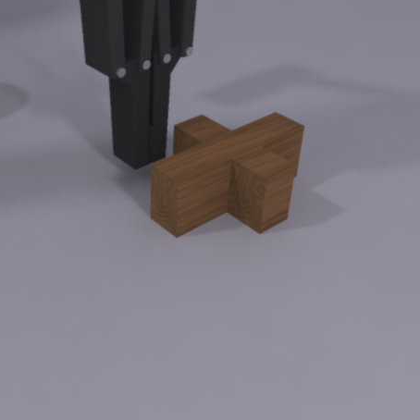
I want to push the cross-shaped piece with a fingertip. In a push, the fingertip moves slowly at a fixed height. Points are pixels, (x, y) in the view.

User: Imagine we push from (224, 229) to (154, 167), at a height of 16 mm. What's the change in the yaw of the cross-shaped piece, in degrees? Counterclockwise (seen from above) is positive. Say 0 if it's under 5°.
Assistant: -52
